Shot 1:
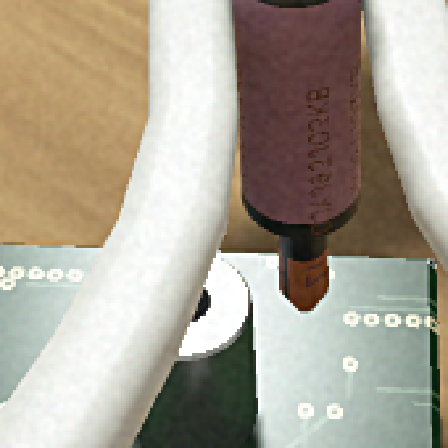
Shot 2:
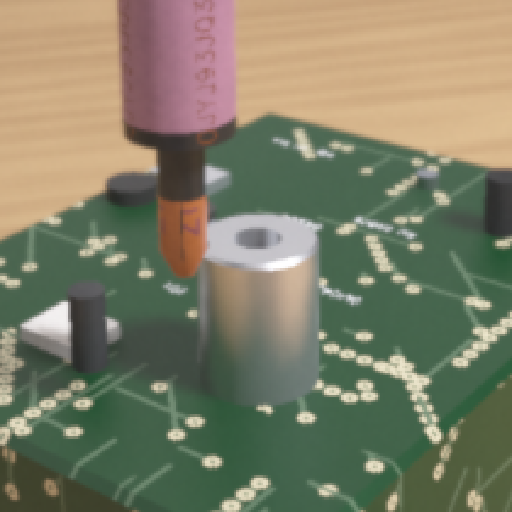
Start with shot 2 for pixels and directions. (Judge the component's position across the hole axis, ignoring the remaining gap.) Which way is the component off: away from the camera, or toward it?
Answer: toward
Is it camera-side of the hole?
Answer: Yes.
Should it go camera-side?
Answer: No.
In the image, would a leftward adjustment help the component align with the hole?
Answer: No
